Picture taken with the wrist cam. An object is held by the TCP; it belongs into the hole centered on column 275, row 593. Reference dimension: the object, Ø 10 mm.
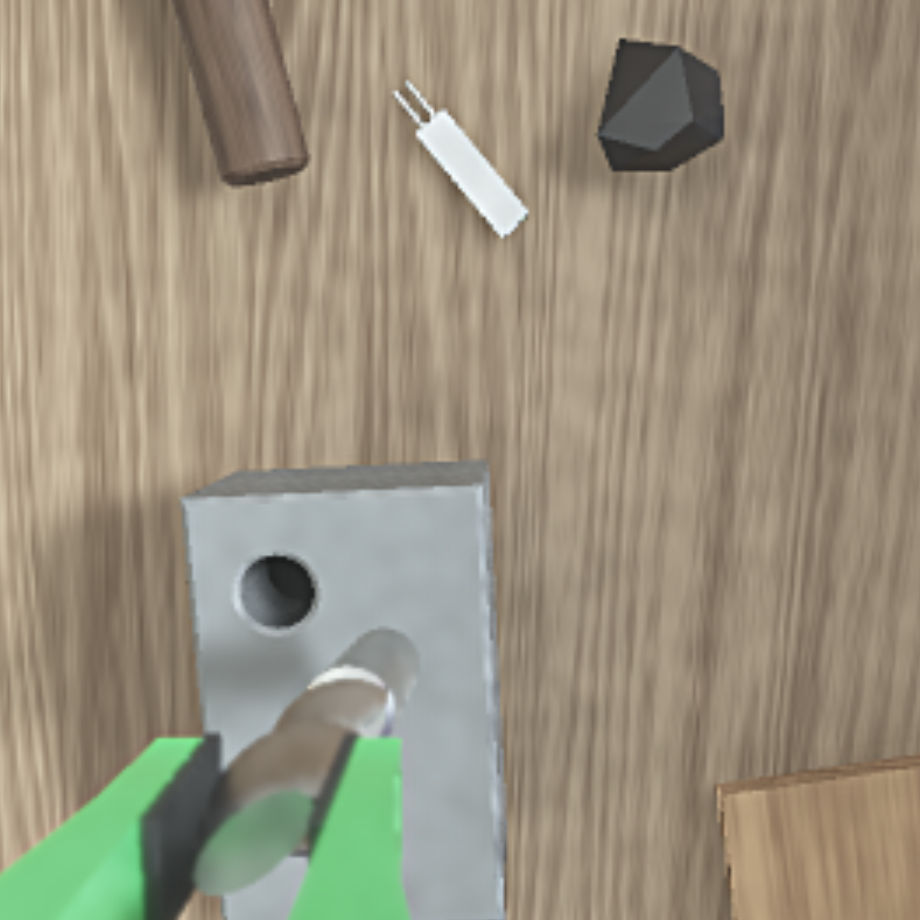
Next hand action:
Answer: Tilt the object's tail end 7° toward the bottom of the picture, pivoting on its leading end. Shift the object 17.7 mm left and 6.3 mm toward the top of the picture. Then guide it straight in.

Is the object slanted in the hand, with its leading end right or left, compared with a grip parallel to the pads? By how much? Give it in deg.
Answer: 0°
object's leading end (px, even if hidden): (384, 663)
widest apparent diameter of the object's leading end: 59 px
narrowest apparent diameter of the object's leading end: 57 px
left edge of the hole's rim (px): (238, 593)
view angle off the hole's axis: 15°
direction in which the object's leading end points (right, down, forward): [0.00, -0.10, 1.00]
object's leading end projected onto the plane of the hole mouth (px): (396, 634)
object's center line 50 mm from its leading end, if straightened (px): (336, 785)
